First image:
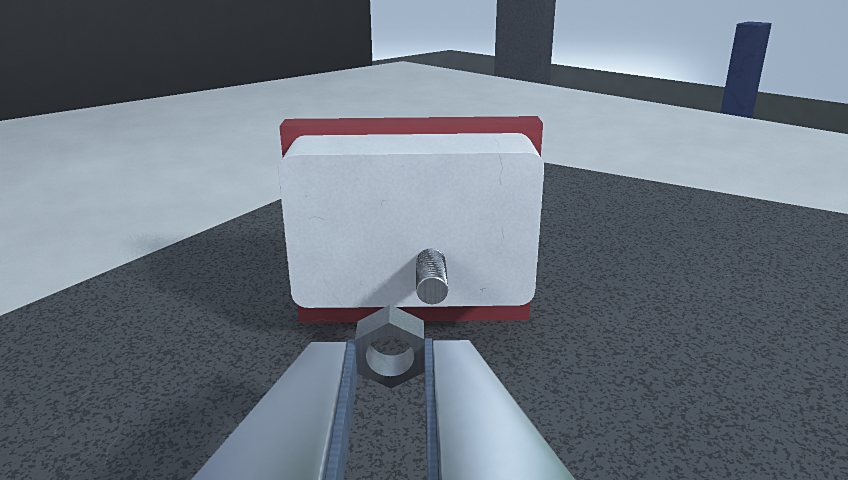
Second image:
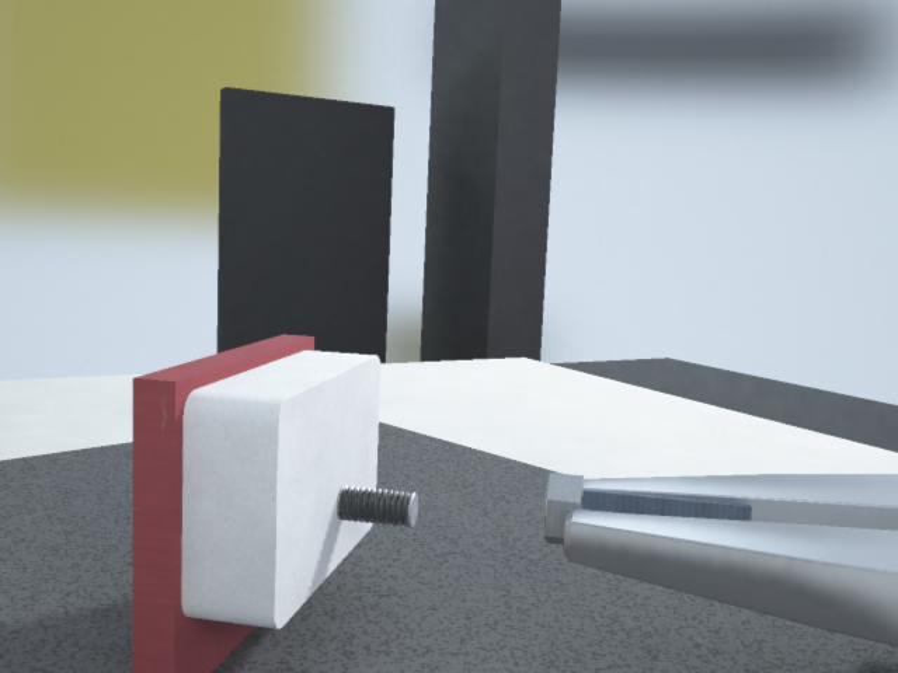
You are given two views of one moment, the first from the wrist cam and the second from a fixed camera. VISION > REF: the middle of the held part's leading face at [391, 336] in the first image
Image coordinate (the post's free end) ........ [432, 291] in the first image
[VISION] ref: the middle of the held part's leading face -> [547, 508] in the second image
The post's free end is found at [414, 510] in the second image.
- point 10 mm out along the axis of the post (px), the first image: [433, 312]
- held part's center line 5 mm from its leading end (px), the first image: [390, 350]
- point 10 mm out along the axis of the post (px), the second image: [459, 514]
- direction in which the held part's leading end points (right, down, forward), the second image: [-0.98, -0.07, 0.19]
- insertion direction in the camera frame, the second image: [-0.98, -0.07, 0.19]
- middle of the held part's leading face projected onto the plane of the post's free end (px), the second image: [405, 493]
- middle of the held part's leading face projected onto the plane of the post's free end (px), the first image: [395, 268]
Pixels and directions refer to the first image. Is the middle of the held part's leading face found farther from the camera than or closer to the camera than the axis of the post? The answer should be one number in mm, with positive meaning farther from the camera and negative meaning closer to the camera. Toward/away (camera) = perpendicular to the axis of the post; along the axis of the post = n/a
-6.2
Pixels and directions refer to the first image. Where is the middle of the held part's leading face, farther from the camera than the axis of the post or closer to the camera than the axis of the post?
closer
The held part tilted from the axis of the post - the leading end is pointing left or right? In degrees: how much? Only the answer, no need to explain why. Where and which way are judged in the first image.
0°
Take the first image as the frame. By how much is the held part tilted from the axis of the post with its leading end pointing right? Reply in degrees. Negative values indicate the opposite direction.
0
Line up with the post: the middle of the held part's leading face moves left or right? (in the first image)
right
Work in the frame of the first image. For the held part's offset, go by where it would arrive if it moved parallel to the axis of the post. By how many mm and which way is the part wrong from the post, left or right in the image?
8.9 mm left
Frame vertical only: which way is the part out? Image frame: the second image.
Toward the top
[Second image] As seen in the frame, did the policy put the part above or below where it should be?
Above
